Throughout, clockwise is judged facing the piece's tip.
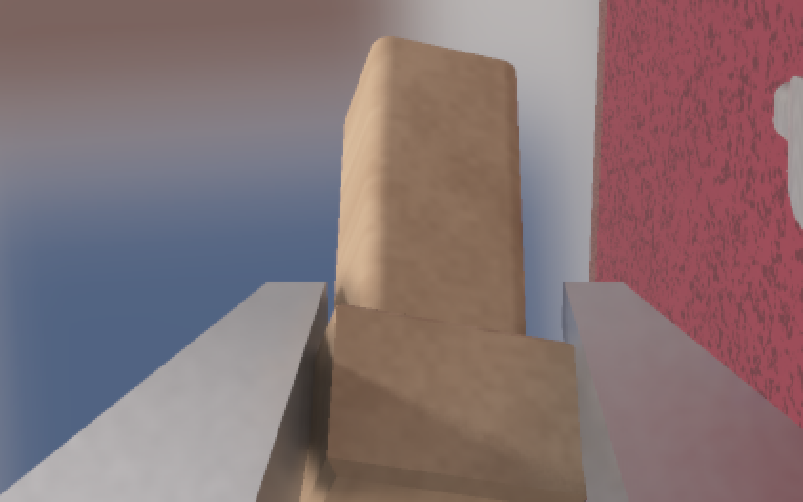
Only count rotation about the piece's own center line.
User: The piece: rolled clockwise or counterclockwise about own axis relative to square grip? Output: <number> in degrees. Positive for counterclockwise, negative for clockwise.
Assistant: 17
